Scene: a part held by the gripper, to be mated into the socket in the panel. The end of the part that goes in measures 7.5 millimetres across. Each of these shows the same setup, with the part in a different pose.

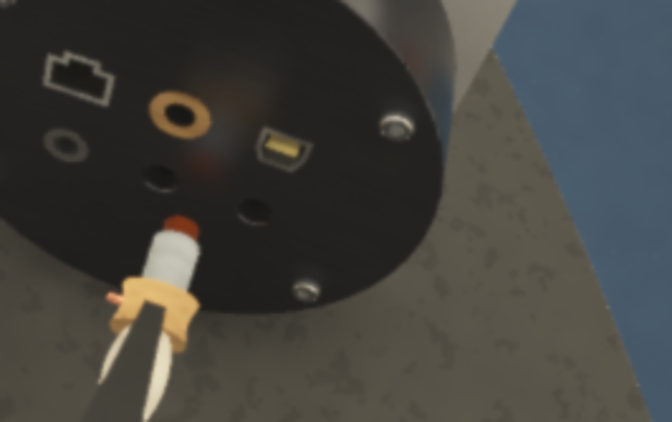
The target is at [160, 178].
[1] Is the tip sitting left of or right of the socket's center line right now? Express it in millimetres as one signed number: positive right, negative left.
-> 8
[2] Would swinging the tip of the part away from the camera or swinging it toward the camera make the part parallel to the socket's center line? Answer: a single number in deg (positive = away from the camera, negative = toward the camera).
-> 4.1
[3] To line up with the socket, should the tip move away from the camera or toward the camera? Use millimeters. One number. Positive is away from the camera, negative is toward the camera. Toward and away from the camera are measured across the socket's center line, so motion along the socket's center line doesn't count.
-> -4
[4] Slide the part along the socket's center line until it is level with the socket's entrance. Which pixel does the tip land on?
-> [190, 202]

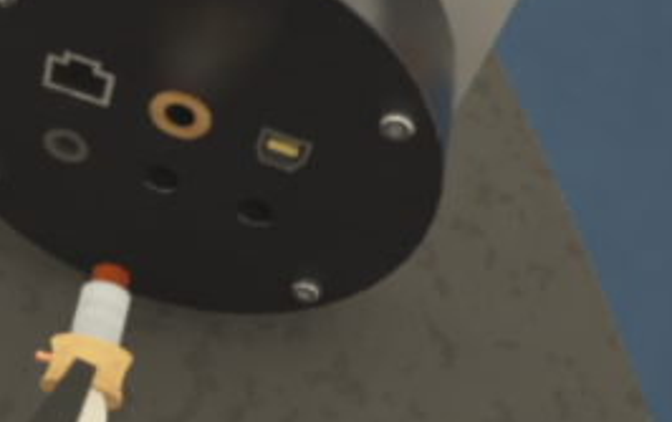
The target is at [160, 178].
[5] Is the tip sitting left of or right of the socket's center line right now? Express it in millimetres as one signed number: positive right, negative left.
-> -3
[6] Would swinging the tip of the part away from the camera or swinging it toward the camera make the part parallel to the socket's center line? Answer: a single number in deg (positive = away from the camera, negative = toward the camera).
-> 4.3
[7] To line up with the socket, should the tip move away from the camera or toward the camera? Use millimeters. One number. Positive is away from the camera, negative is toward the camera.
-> -3
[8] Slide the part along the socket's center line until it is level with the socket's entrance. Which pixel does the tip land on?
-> [146, 183]

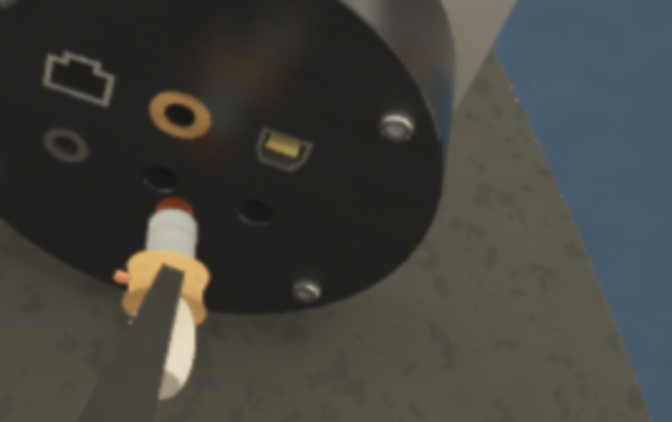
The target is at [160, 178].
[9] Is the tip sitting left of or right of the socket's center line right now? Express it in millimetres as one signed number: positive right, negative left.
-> 5
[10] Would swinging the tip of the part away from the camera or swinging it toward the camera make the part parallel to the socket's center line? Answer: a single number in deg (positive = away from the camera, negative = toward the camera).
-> -9.9
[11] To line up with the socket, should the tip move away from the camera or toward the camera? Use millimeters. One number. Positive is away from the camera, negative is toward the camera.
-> 2
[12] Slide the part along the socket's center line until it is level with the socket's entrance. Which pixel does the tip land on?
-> [184, 180]

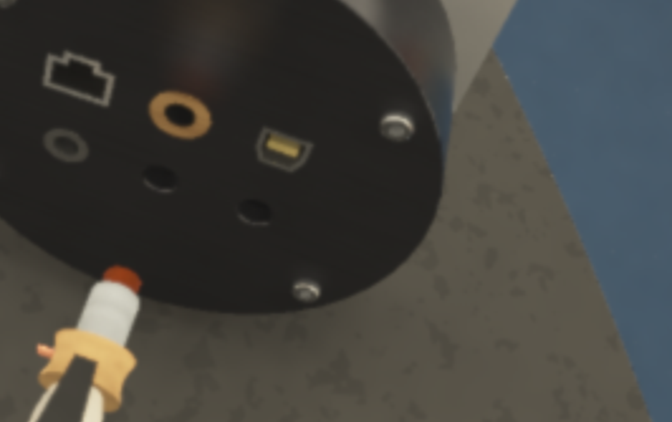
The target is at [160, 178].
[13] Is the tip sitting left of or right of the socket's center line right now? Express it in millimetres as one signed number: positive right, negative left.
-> 0
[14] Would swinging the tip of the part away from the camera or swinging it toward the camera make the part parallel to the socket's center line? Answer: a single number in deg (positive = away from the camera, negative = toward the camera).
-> 0.0
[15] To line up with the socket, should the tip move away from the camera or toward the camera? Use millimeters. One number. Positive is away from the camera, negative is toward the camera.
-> 0
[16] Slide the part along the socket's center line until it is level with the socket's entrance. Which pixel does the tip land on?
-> [160, 178]
